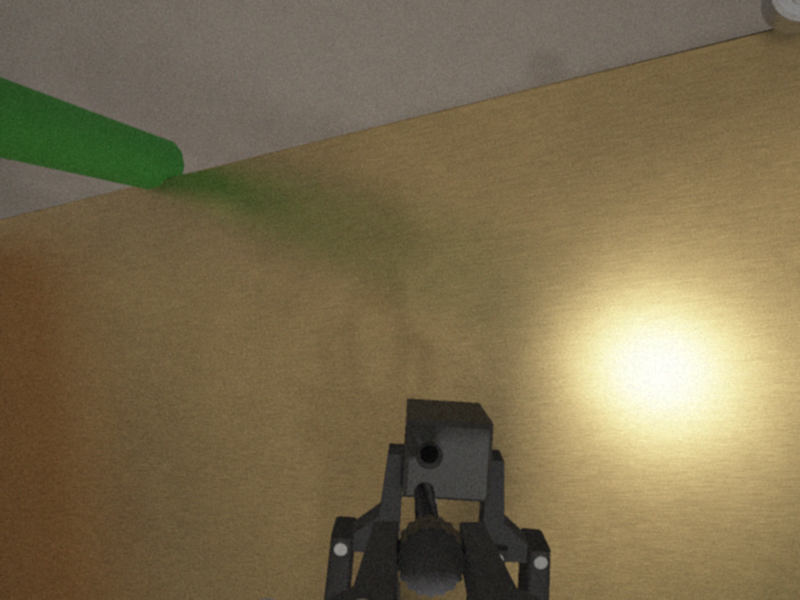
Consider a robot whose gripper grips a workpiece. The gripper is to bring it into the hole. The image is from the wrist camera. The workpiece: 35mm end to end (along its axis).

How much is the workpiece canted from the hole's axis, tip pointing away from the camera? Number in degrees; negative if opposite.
1
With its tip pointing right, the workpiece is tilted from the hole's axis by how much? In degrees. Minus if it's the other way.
0
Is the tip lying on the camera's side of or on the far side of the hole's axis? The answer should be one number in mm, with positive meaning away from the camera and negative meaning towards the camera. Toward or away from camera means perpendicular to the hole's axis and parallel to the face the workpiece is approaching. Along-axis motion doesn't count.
2.8
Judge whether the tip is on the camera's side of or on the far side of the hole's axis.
far side
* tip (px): [424, 491]
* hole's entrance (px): [429, 455]
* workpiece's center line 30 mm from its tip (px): [430, 549]
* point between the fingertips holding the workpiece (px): [428, 541]
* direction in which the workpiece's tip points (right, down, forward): [0.01, 0.01, 1.00]
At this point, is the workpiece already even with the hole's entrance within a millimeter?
no
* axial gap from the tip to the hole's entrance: 19.8 mm
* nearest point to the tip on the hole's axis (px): [432, 480]
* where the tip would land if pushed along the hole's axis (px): [421, 465]
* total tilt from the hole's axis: 1°
